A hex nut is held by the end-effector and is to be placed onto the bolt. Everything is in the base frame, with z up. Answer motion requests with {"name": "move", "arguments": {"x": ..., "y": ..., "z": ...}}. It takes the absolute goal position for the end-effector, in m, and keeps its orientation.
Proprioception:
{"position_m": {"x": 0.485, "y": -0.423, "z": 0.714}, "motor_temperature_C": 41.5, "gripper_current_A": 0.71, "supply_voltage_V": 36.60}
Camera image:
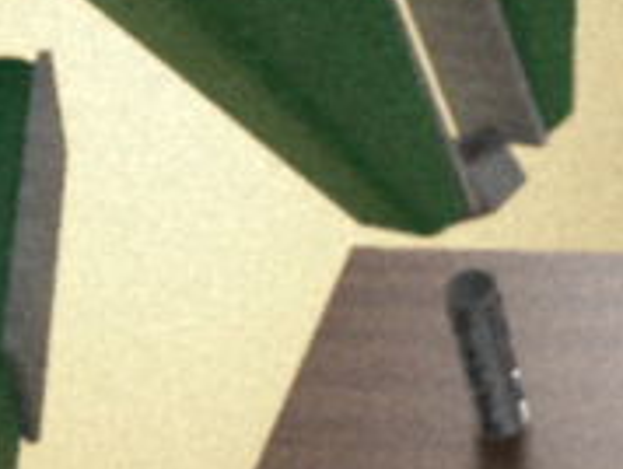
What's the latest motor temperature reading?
41.5 C
